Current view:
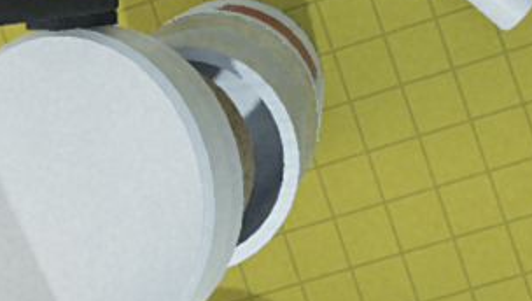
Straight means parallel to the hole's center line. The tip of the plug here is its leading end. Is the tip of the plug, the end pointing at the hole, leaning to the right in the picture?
Yes
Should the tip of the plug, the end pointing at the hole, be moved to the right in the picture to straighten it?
No
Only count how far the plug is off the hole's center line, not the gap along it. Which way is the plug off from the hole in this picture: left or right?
left
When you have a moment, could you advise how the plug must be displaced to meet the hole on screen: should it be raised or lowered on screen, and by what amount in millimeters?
Lowered, 1 mm
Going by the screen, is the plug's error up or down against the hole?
The error is up on the screen.
